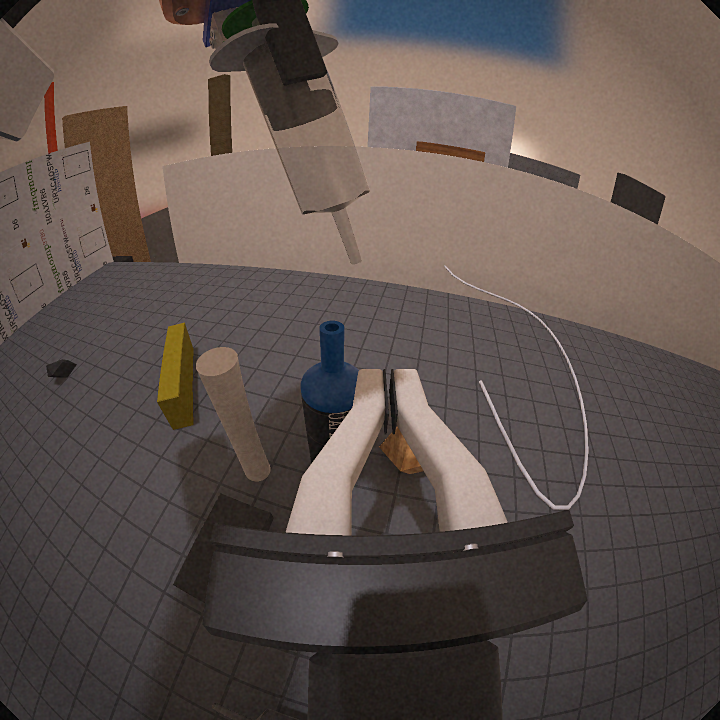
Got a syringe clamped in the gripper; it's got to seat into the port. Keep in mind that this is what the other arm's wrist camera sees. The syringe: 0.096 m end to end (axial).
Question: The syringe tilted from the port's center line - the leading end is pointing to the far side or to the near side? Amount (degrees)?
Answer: near side, 4°
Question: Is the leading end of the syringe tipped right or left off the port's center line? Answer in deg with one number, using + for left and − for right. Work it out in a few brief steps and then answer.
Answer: Leading end at (356, 262)
50 mm back along its center line: (307, 126)
If it were straight, that would be at (362, 116)
The difference has a component of 55.1 px left
At about 3.29 px/mm, that's 55.1 / 3.29 = 16.7 mm
Its tail end leans asin(16.7 / 50) = 20° that way, so its leading end points right
=> -20
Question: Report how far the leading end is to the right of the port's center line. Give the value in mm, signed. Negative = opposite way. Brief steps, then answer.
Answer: Leading end at (356, 262), port at (331, 327)
Gap along the axis ≈ 30.1 mm
Pushed straight in, it lands at (353, 332)
Its miss has a component of 22.0 px right
Scale that way ≈ 2.47 px/mm
Offset = 22.0 / 2.47 = 8.9 mm
=> +8.9
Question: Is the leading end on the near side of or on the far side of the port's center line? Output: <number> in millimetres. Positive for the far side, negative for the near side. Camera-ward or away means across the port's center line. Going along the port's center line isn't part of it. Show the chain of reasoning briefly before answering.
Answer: Leading end at (356, 262), port at (331, 327)
Gap along the axis ≈ 30.1 mm
Pushed straight in, it lands at (353, 332)
Its miss has a component of 4.5 px to the near side
Scale that way ≈ 1.39 px/mm
Offset = 4.5 / 1.39 = 3.2 mm
=> -3.2
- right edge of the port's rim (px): (339, 327)
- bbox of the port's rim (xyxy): [324, 323, 339, 331]
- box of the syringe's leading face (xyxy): [351, 259, 361, 264]
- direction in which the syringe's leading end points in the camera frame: [0.30, 0.76, 0.57]
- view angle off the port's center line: 56°
